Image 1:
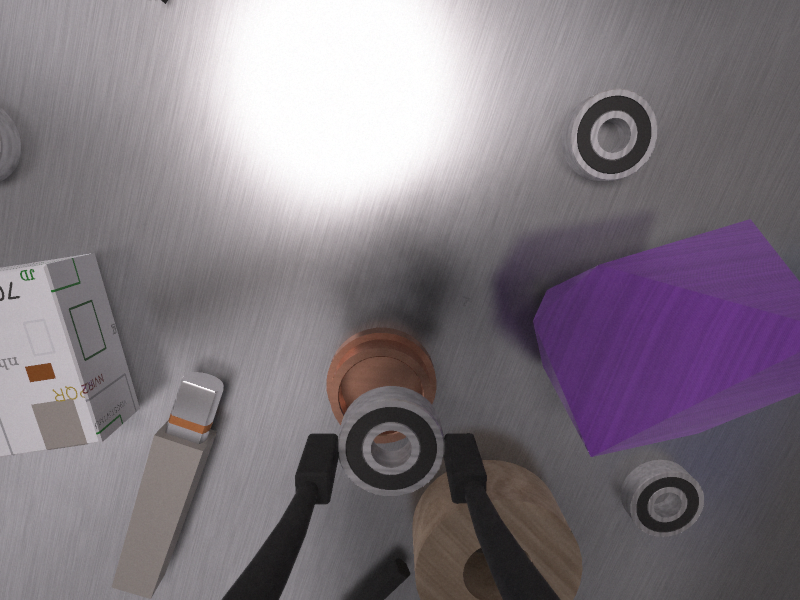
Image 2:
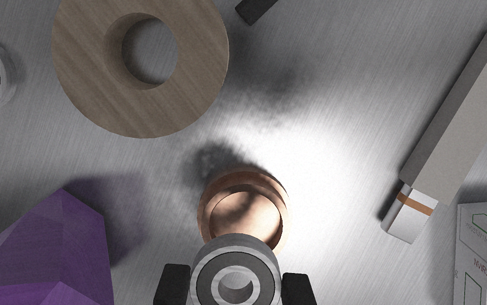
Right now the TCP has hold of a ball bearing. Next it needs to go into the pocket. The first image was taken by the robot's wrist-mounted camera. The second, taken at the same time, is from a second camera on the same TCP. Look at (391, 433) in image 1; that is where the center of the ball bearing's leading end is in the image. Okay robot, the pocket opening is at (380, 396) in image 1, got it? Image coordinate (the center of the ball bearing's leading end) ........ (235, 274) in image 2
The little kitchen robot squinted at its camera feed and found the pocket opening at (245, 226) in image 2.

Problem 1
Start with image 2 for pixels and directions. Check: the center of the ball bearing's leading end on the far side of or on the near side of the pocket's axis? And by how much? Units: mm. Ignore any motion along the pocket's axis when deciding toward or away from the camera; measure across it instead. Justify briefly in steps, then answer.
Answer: Image 2: leading end at (235, 274), pocket at (245, 226)
Image 1: leading end at (391, 433), pocket at (380, 396)
Let g be the gap along the axis, d the offset away from image 2's camera, and s the offset to the right in image 2
s ≈ -3.3 mm
In image 2 it looks 12.5 mm out along the axis: 0.38 g + 0.92 d + 0.03 s = 12.5
In image 1 it looks 8.4 mm out along the axis: 0.4 g - 0.9 d + 0.15 s = 8.4
Solving: g = 27.5 mm, d = 2.3 mm
Answer: 2.3 mm to the far side
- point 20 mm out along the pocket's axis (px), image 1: (379, 429)
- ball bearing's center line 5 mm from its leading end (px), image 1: (391, 444)
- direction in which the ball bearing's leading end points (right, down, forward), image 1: [-0.02, -0.22, 0.97]
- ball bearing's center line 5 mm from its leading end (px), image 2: (235, 283)
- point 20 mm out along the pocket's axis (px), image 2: (246, 253)
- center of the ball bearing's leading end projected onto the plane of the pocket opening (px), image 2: (235, 233)
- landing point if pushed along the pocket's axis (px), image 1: (391, 388)

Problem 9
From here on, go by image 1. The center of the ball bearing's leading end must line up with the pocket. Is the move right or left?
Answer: left

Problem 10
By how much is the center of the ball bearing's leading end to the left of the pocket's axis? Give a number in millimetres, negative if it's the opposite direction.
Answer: -2.9
